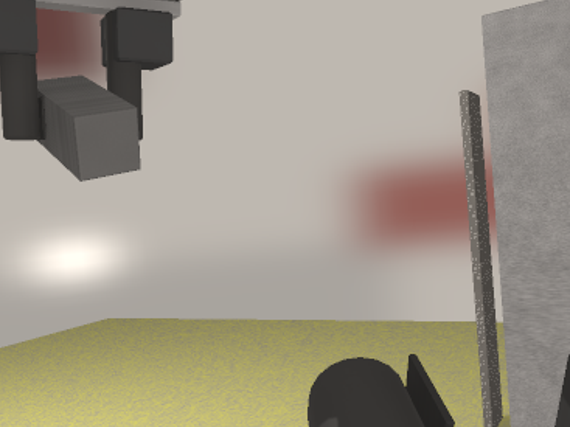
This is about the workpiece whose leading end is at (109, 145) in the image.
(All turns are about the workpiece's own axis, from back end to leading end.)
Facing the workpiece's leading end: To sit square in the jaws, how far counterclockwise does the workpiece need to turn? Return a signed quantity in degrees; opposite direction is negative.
-8
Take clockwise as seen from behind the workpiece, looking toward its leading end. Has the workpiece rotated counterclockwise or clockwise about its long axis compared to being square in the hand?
Clockwise
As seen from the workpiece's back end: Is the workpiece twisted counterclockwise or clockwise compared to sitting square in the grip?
Clockwise
